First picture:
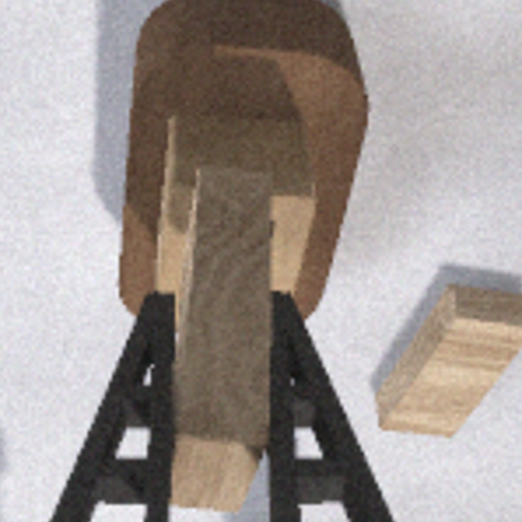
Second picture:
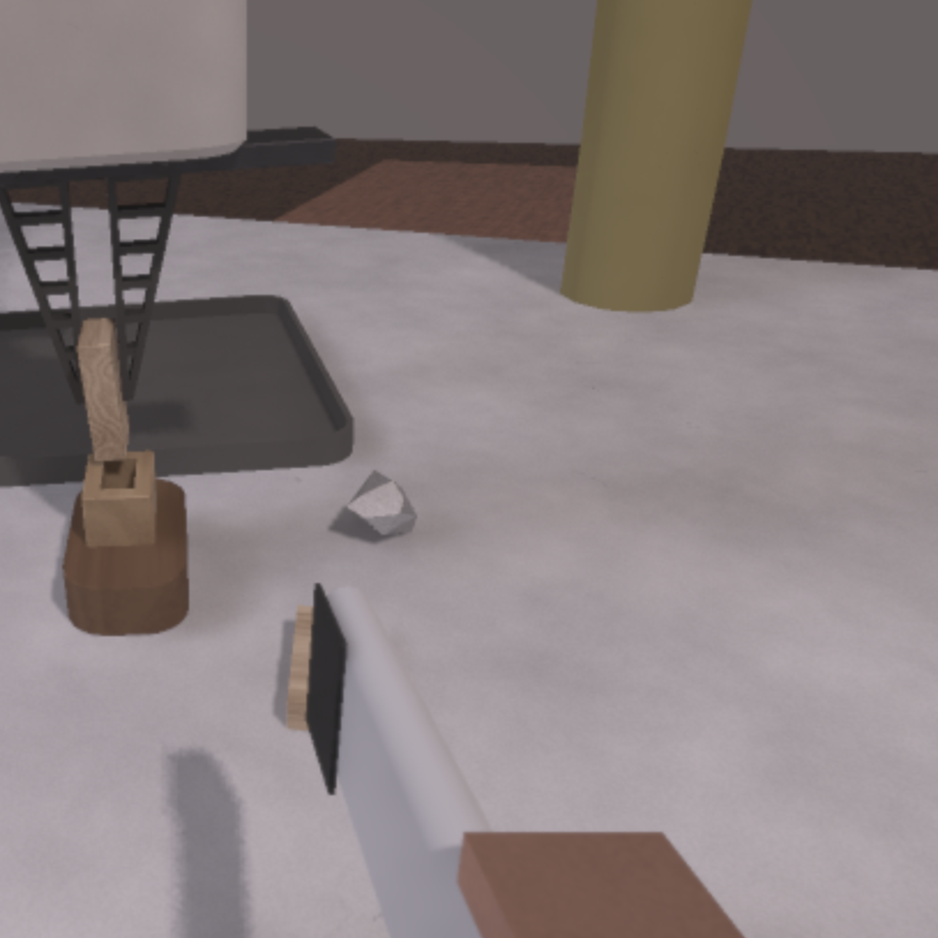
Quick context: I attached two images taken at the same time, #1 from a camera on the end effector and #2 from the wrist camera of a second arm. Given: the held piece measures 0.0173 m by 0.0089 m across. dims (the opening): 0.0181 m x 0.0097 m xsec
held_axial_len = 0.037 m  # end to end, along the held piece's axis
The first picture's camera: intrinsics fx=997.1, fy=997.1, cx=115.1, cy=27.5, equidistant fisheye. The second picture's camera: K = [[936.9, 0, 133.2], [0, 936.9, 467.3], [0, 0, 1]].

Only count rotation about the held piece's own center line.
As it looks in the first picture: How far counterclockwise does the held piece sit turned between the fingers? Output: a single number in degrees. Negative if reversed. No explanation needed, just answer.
-6
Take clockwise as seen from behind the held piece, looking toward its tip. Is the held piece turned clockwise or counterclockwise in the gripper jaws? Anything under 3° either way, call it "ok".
clockwise
